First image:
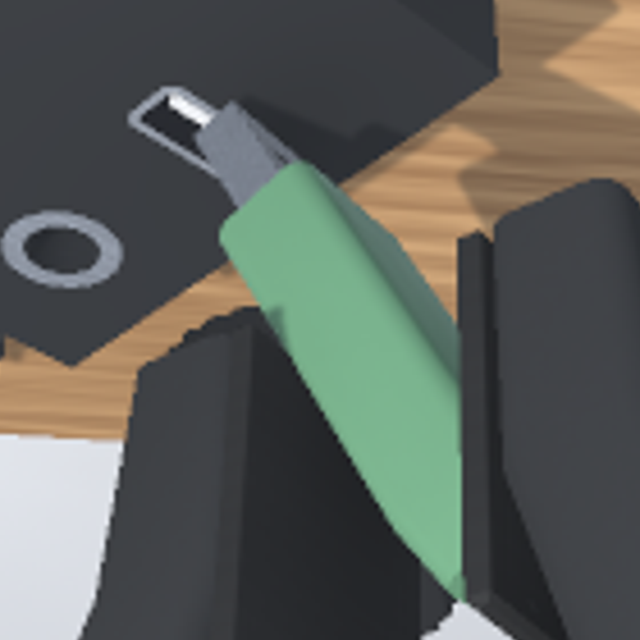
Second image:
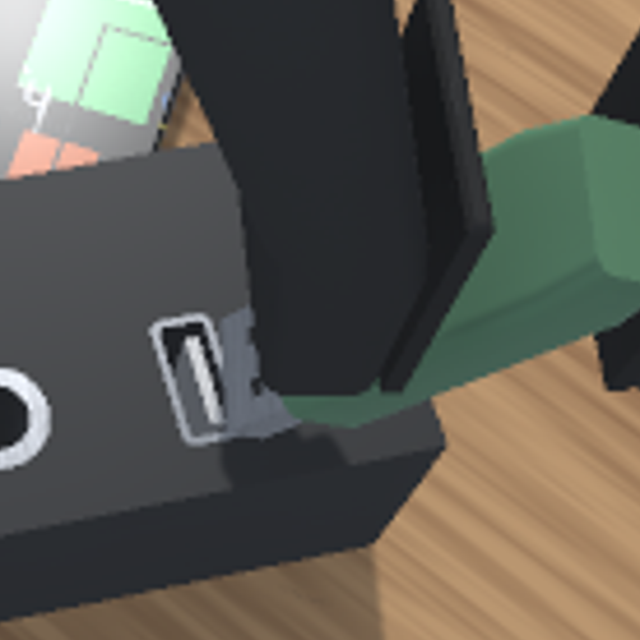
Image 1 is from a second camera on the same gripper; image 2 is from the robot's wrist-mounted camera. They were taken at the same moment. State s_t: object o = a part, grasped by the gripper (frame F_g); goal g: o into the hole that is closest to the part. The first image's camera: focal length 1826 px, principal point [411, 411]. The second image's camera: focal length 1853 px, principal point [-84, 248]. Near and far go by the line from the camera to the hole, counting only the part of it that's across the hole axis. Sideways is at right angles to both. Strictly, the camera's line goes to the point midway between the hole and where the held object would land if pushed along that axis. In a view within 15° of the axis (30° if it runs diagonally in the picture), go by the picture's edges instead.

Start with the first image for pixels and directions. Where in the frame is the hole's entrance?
[210, 139]

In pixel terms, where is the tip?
[253, 153]

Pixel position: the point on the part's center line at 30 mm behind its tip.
[404, 381]

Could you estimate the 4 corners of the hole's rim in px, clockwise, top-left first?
[135, 119], [172, 90], [282, 159], [245, 186]

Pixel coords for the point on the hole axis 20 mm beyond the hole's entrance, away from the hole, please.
[200, 327]

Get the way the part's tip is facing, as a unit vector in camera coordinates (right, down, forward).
[-0.43, -0.66, 0.62]

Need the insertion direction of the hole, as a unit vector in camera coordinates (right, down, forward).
[-0.02, -0.83, 0.56]

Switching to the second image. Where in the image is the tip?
[240, 379]

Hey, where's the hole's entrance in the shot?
[197, 378]

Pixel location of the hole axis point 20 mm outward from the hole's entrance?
[229, 293]

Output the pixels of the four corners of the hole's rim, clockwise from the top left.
[157, 329], [202, 320], [237, 429], [191, 438]

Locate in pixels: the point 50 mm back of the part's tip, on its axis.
[619, 203]

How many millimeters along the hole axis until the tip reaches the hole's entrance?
3 mm

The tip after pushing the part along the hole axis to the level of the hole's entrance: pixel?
[236, 389]

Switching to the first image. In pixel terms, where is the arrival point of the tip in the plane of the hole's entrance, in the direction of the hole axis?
[254, 130]

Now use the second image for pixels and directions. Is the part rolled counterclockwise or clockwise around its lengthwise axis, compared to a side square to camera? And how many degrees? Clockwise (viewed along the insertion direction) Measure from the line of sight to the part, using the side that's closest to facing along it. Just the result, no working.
clockwise, 28 degrees

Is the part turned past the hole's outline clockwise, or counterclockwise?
clockwise
